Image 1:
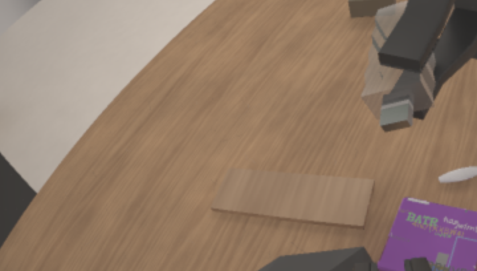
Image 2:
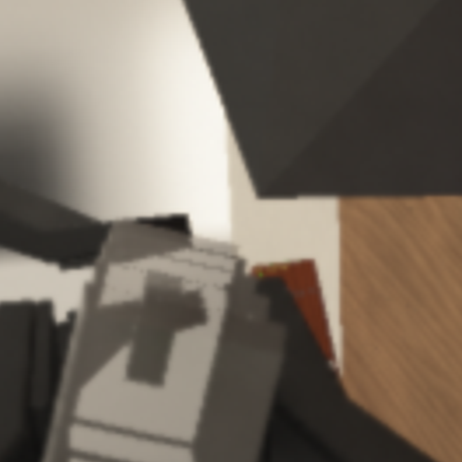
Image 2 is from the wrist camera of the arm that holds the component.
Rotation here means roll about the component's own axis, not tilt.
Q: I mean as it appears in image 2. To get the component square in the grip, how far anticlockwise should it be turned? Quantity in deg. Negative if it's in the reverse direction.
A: +18
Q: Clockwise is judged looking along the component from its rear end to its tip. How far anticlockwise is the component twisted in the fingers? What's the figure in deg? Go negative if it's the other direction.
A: -18
